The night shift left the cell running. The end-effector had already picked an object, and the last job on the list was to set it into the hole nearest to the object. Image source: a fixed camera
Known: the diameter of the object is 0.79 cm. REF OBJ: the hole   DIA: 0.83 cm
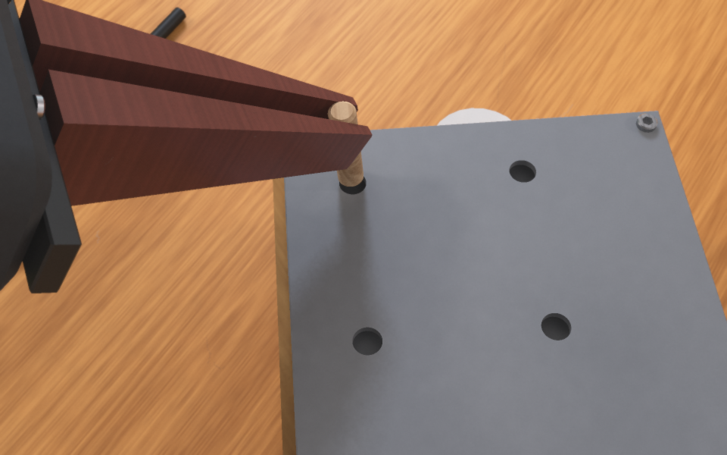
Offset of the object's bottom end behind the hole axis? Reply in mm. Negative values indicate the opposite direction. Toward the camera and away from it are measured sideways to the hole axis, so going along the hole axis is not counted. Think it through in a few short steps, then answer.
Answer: Tip at (350, 177), hole at (352, 183)
Gap along the axis ≈ 1.2 mm
Pushed straight in, it lands at (351, 179)
Its miss has a component of 3.4 px away from the viewer
Scale that way ≈ 2.7 px/mm
Offset = 3.4 / 2.7 = 1.3 mm
Final answer: 1.3
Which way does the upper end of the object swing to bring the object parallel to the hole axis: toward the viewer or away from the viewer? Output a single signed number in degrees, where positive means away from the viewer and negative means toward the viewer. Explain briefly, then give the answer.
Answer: If it were straight, the object would be seen about 35° from end-on
It's seen about 34° from end-on
Its upper end leans 35 - 34 = 1° toward the viewer, so its tip points away from the viewer
Final answer: 1
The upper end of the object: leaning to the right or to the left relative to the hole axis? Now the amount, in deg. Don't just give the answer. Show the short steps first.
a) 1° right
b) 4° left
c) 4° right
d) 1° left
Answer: Tip at (350, 177)
30 mm back along its center line: (342, 117)
If it were straight, that would be at (349, 115)
The difference has a component of 6.9 px to the left
At about 3.62 px/mm, that's 6.9 / 3.62 = 1.9 mm
Its upper end leans asin(1.9 / 30) = 4° that way, so its tip points to the right
Final answer: b
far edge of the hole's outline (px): (352, 171)
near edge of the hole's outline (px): (352, 194)
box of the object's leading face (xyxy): [341, 169, 360, 185]
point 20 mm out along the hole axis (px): (352, 143)
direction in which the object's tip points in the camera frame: [0.06, 0.50, 0.86]
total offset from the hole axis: 1.4 mm
